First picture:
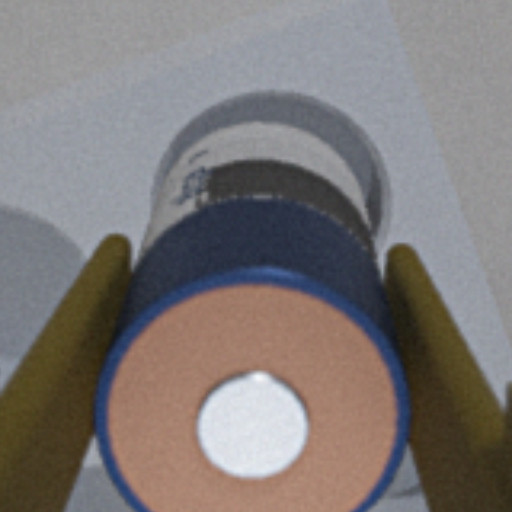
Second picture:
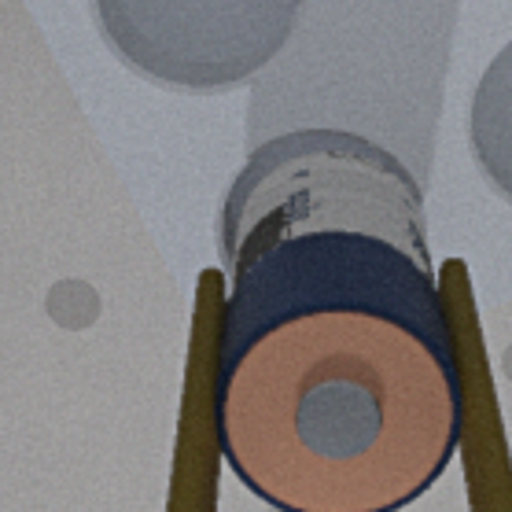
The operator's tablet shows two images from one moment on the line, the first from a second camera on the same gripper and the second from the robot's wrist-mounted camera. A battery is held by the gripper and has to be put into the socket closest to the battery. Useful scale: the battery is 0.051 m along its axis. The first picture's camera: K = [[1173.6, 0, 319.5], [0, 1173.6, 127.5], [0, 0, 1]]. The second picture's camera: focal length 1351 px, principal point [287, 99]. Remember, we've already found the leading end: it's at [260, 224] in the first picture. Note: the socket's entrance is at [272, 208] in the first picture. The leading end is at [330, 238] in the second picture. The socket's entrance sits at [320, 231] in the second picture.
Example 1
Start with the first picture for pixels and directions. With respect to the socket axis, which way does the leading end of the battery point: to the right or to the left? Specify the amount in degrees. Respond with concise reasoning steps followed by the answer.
Leading end at [260, 224]
50 mm back along its center line: [252, 420]
If it were straight, that would be at [274, 421]
The difference has a component of 21.3 px to the left
At about 12.3 px/mm, that's 21.3 / 12.3 = 1.7 mm
Its back end leans asin(1.7 / 50) = 2° that way, so its leading end points to the right
So: Right, 2°
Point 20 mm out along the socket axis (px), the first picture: [277, 264]
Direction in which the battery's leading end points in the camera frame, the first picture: [-0.04, -0.24, 0.97]
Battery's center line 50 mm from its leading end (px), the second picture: [338, 416]
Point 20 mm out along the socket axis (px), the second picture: [316, 287]
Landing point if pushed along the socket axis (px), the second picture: [331, 227]
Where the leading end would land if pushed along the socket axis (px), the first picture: [259, 212]
